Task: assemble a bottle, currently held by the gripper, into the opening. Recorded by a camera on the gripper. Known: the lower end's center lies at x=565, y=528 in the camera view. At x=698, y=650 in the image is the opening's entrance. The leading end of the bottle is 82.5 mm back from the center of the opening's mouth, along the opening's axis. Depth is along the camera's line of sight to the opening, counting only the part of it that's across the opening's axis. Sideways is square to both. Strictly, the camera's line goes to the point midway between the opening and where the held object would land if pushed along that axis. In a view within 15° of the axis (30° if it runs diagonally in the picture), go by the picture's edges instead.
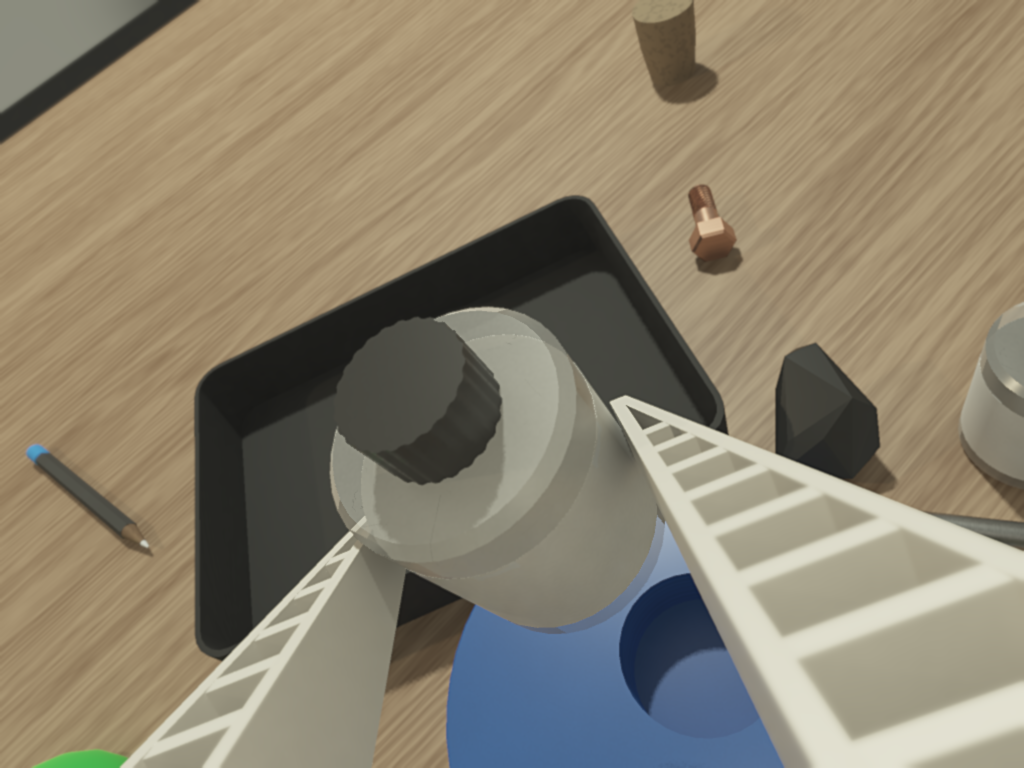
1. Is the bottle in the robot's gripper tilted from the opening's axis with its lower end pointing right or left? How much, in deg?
8 degrees right

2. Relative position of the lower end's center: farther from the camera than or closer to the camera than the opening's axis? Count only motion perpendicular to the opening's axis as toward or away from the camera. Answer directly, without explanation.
Farther

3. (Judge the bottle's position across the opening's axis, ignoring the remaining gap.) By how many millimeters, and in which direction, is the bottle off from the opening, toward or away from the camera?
12.3 mm away from the camera

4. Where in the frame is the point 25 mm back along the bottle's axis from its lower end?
x=516, y=486

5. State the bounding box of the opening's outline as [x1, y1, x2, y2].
[619, 572, 783, 738]

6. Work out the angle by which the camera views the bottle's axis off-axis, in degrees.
29

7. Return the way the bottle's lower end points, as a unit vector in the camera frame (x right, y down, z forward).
[0.43, 0.48, 0.77]

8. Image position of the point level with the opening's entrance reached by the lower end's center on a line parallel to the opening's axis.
x=634, y=635

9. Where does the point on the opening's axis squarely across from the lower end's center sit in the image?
x=652, y=543
